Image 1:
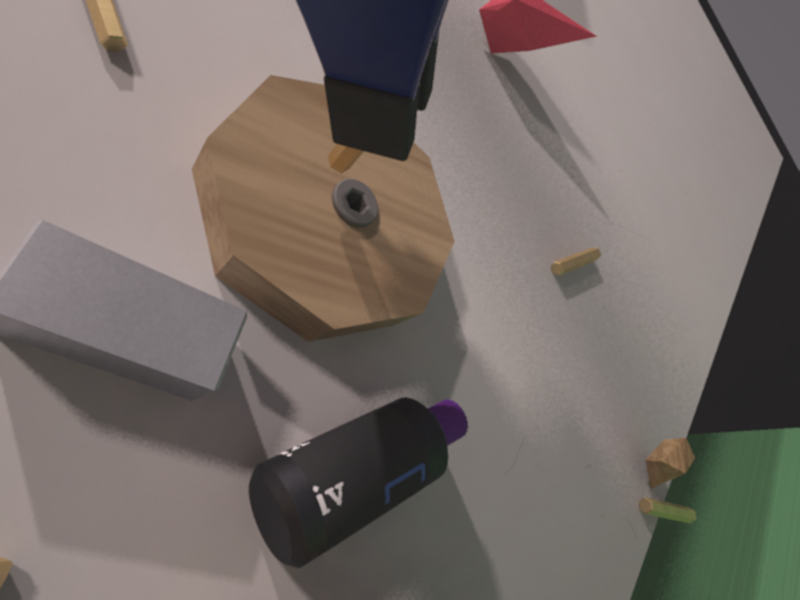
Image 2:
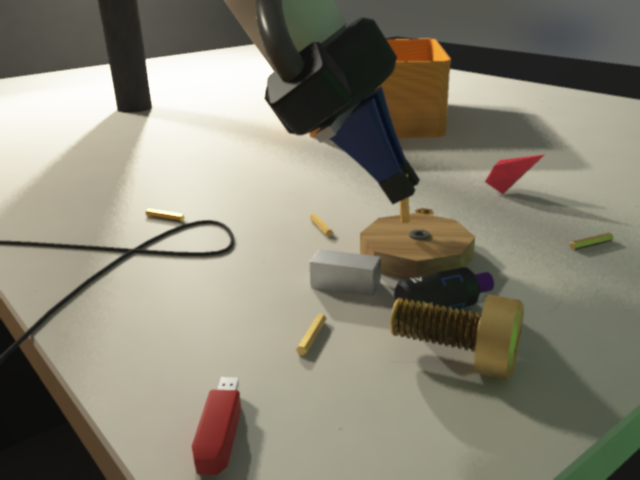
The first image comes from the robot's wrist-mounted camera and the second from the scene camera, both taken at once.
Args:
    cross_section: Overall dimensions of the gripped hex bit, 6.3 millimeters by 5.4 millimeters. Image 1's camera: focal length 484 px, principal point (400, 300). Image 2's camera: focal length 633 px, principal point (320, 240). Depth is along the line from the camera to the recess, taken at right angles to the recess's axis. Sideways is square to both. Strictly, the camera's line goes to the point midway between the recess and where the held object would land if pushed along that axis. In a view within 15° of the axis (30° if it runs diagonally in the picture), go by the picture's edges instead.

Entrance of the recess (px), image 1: (357, 201)
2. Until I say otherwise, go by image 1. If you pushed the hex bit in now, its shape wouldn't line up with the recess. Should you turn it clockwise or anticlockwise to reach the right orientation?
Turn it anticlockwise.
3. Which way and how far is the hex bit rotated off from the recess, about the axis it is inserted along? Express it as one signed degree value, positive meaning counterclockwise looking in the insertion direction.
-11°
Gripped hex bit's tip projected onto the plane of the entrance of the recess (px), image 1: (326, 175)
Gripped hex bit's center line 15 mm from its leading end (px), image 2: (404, 200)
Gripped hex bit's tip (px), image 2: (405, 221)
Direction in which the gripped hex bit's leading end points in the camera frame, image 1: [-0.52, 0.30, 0.80]
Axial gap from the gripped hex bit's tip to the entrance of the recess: 6.2 mm
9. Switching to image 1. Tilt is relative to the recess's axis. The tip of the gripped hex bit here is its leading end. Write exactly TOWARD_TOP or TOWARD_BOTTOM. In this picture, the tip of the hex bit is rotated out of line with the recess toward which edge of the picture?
TOWARD_BOTTOM
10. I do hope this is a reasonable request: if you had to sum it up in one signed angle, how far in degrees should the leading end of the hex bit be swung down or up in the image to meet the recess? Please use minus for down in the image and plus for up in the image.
+3°
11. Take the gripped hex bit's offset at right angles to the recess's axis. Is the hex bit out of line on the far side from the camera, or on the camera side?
On the camera side, 1.8 mm.
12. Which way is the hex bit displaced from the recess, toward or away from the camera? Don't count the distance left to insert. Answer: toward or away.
toward
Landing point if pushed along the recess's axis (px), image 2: (404, 230)
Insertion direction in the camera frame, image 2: [0.03, 0.90, 0.43]
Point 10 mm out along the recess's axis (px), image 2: (420, 219)
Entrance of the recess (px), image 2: (419, 233)
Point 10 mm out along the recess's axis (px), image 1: (377, 183)
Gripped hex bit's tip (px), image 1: (338, 163)
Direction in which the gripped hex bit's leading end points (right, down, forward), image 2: [0.09, 0.91, 0.41]
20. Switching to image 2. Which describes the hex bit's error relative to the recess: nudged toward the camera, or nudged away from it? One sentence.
It's nudged away from the camera.
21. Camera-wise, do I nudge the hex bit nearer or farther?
nearer
